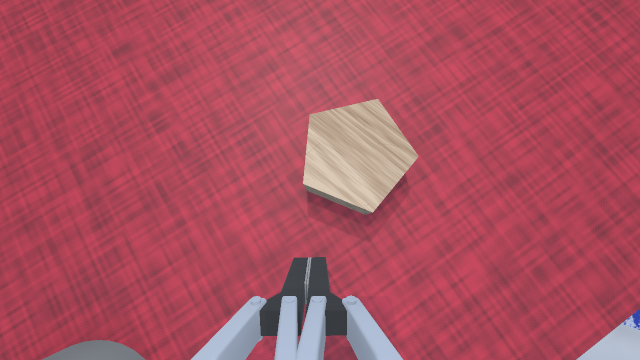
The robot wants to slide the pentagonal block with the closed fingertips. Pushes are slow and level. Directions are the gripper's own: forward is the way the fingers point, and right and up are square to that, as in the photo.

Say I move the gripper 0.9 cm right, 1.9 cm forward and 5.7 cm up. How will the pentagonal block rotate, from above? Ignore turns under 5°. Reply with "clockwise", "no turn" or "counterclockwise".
clockwise
